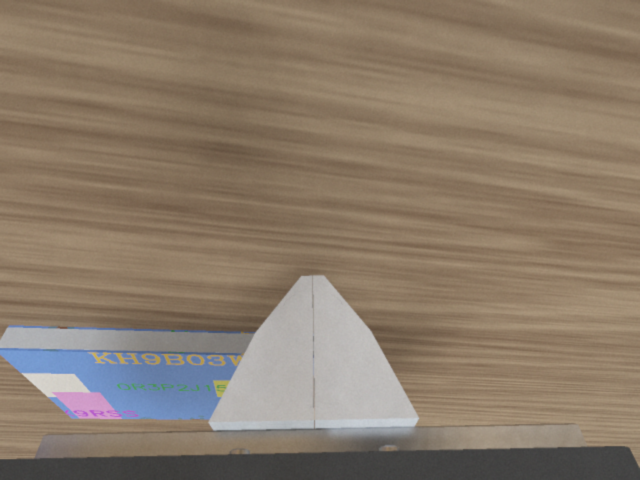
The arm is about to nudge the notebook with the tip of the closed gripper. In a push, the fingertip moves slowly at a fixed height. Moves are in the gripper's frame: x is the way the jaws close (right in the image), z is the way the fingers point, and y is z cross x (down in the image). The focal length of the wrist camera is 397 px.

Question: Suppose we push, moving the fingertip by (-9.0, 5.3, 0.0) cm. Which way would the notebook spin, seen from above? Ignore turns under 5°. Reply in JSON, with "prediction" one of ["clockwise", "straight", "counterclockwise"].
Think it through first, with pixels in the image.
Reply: The push goes from (312, 279) to (108, 353).
In the image, it goes mostly left.
The center of mass is at (181, 380).
The push's line passes above the center of mass.
Pushing left, above the center of mass, turns it counterclockwise.
Answer: {"prediction": "counterclockwise"}

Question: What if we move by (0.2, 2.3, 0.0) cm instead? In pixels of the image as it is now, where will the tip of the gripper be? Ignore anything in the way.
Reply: (319, 314)

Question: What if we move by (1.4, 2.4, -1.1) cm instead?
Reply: (349, 342)
